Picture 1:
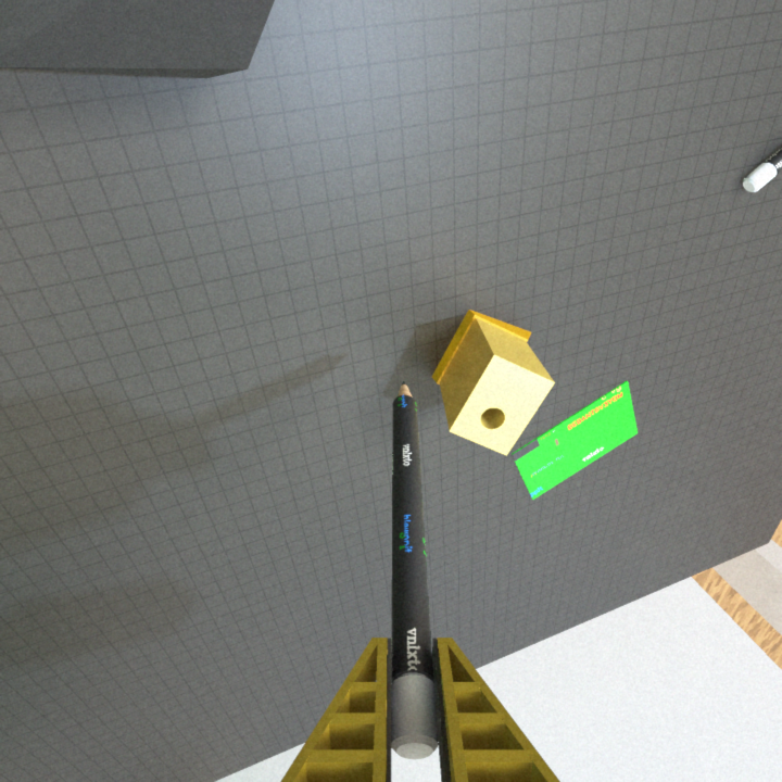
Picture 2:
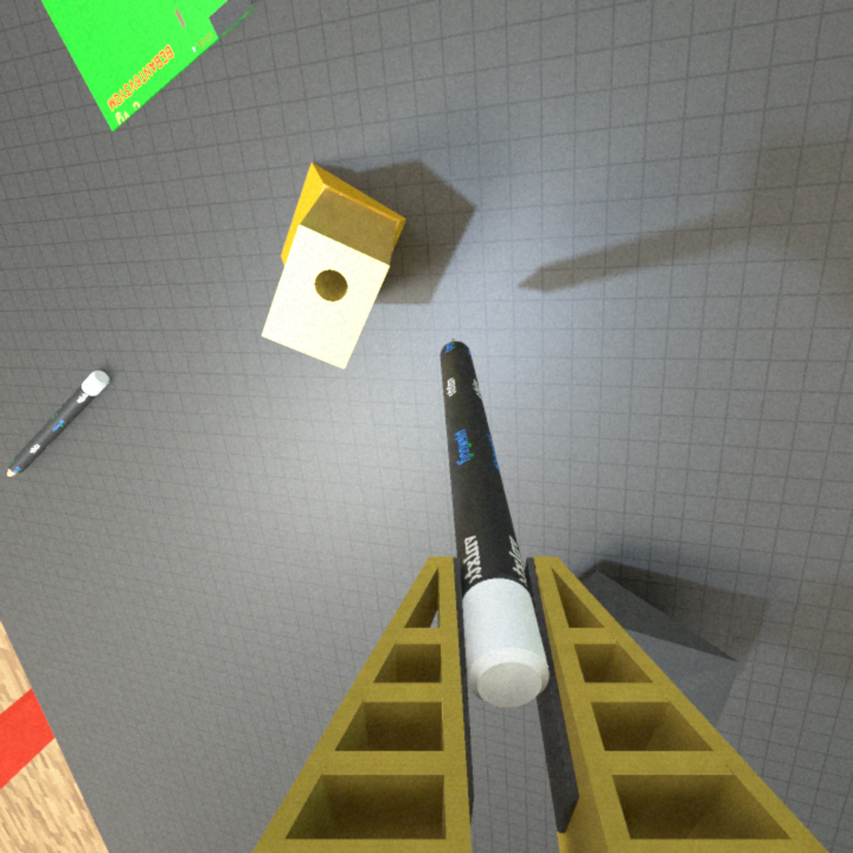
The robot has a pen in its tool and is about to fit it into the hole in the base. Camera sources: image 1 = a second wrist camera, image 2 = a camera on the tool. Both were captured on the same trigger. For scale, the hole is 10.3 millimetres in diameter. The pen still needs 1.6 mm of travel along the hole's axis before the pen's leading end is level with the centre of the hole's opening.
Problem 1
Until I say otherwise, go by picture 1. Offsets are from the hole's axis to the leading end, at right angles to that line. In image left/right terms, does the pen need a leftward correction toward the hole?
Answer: No
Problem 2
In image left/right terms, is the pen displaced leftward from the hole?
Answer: Yes
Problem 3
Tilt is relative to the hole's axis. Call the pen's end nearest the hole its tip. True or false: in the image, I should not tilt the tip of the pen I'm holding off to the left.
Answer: False
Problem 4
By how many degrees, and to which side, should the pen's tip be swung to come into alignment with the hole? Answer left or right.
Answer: 2 degrees, left
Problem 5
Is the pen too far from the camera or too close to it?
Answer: Too close to the camera, by 25.9 mm.
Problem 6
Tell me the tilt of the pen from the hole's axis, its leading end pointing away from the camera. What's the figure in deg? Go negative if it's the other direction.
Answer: -8
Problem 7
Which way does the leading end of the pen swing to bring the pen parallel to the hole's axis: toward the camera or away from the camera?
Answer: Away
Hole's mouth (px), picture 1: (492, 418)
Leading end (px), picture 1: (403, 382)
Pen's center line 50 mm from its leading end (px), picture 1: (406, 466)
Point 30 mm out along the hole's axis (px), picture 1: (507, 457)
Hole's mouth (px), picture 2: (331, 285)
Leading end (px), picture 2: (452, 340)
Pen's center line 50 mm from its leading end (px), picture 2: (462, 400)
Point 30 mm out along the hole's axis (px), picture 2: (315, 326)
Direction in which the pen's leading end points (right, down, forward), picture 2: [0.00, -0.43, 0.90]
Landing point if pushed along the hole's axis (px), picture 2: (452, 338)
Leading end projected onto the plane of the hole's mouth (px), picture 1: (403, 380)
